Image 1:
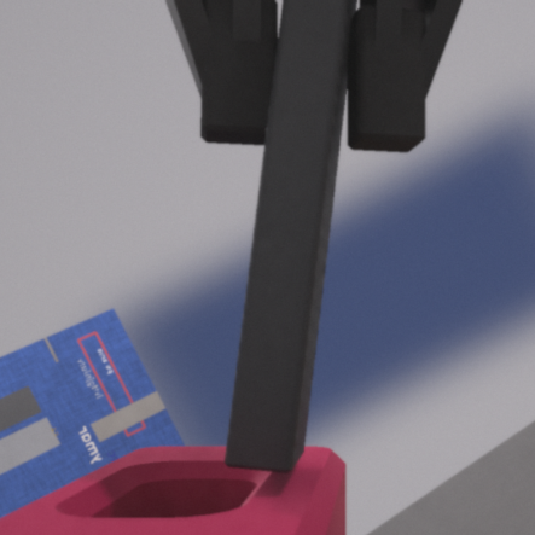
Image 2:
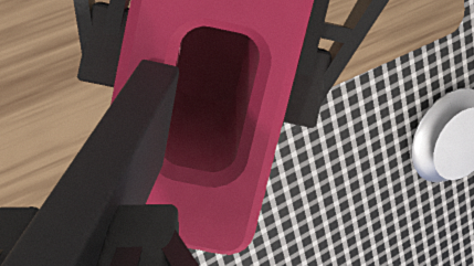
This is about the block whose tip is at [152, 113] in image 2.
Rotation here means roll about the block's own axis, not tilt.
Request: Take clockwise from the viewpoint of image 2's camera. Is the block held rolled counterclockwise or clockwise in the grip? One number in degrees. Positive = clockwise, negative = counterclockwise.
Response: 11.5

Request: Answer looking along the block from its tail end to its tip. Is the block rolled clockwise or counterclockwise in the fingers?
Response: Clockwise
